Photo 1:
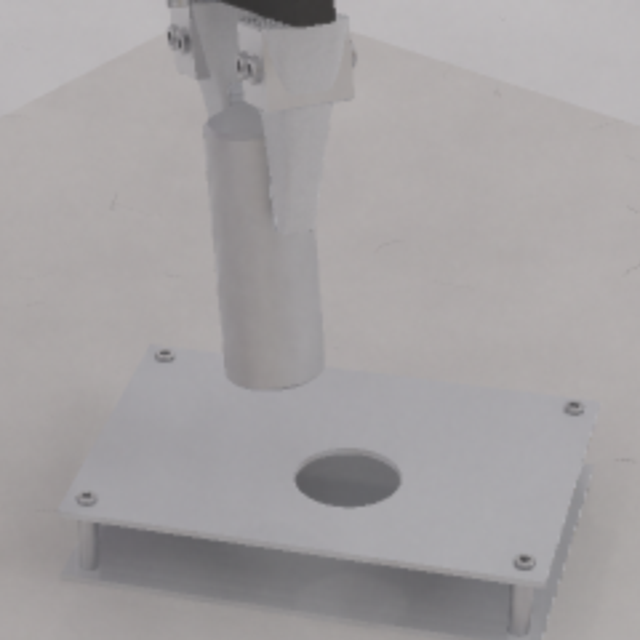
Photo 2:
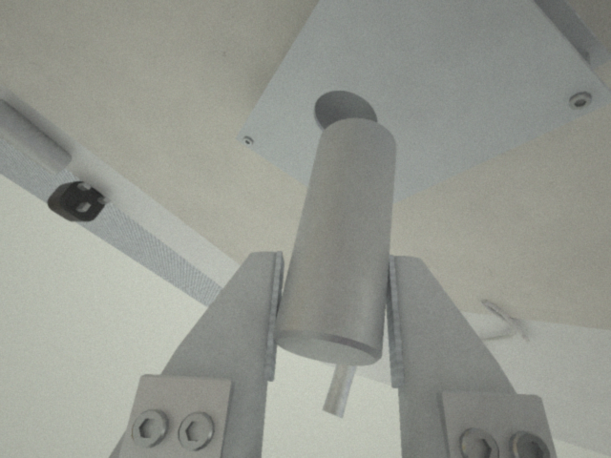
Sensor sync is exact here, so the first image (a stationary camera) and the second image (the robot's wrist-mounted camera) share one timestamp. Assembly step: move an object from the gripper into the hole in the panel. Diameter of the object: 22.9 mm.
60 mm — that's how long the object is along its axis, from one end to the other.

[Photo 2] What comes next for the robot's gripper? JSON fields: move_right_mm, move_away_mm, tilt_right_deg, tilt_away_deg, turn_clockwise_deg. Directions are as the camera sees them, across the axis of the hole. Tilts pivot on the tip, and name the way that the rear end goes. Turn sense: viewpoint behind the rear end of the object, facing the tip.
{"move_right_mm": -7.3, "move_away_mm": 16.3, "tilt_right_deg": -9, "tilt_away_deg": 4, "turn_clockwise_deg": 0}
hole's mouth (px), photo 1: x=347, y=477
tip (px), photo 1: x=275, y=372
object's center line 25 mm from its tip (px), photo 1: x=267, y=268
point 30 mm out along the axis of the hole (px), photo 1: x=351, y=365
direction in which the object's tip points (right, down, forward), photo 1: [0.13, 0.85, 0.51]
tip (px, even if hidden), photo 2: x=357, y=146
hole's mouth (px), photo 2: x=344, y=119
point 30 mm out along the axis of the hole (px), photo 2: x=318, y=180
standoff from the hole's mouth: 25.0 mm
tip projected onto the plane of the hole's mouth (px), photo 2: x=378, y=92
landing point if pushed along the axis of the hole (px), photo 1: x=274, y=464
